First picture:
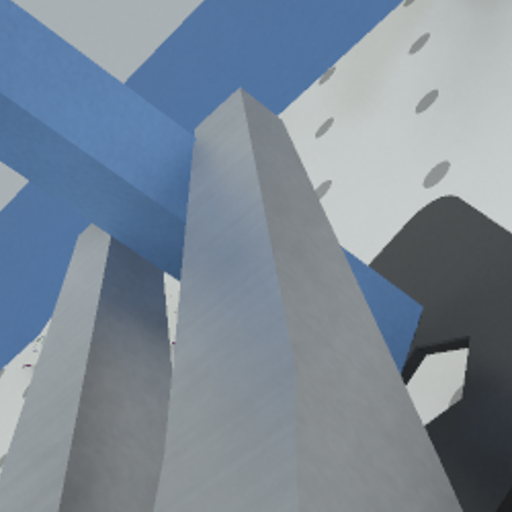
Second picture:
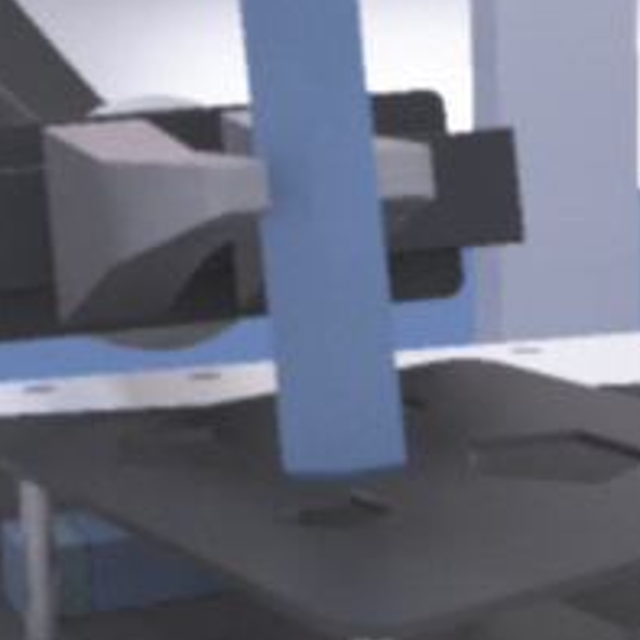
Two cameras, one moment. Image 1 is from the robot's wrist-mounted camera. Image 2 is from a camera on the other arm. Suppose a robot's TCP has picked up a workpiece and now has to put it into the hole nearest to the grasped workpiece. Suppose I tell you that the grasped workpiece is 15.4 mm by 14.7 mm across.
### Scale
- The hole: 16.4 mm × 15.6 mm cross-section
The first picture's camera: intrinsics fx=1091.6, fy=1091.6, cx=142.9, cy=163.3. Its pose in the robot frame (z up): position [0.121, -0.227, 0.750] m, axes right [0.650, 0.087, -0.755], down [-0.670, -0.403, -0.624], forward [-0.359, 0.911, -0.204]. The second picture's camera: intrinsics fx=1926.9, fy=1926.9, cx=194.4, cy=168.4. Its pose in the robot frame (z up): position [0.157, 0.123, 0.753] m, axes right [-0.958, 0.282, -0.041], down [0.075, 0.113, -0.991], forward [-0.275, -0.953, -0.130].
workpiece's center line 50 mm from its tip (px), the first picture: (91, 138)

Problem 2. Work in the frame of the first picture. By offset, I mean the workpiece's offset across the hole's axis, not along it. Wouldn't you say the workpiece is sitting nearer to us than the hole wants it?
No

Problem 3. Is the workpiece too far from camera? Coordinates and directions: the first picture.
Yes
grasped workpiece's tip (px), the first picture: (382, 344)
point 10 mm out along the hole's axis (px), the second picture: (327, 434)
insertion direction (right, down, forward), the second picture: [0.04, 0.99, 0.13]
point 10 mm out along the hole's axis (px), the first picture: (368, 340)
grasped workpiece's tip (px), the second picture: (347, 473)
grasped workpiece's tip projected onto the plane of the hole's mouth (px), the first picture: (413, 370)
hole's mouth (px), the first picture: (423, 385)

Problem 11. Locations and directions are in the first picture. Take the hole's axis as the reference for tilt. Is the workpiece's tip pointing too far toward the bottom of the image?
No

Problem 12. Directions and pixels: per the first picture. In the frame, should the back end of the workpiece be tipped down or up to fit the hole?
up

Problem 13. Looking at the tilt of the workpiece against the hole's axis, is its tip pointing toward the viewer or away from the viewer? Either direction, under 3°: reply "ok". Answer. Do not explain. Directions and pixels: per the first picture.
away

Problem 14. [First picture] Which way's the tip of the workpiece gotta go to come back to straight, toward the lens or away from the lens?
Toward

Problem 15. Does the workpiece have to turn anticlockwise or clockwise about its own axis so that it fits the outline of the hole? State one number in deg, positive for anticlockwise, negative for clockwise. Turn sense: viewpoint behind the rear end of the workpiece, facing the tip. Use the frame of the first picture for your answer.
21

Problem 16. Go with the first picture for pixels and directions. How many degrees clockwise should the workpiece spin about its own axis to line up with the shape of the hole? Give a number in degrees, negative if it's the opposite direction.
-21
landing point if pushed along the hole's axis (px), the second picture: (348, 518)
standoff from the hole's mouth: 6 mm
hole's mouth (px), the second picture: (329, 509)
